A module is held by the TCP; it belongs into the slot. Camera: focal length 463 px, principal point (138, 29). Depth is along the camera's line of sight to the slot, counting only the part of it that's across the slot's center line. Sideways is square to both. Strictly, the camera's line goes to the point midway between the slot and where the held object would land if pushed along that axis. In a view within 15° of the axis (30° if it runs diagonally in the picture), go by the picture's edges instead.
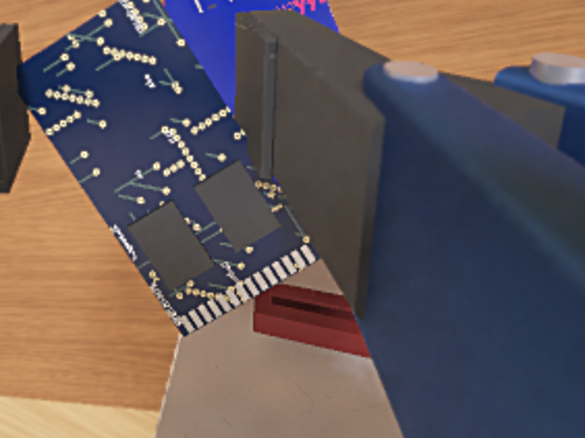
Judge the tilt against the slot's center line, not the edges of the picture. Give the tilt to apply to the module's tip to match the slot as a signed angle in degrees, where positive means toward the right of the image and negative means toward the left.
-31°
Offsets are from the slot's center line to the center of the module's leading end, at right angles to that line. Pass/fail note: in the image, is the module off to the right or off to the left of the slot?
Off to the left
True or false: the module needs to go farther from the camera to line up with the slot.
True
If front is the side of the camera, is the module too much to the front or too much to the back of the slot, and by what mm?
Too much to the front, 14 mm.
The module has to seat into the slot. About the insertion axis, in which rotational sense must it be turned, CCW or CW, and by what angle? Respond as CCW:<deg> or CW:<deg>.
CW:20
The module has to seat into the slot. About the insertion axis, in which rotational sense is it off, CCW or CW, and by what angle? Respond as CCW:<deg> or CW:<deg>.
CCW:20
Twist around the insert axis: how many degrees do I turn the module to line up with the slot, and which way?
20°, clockwise
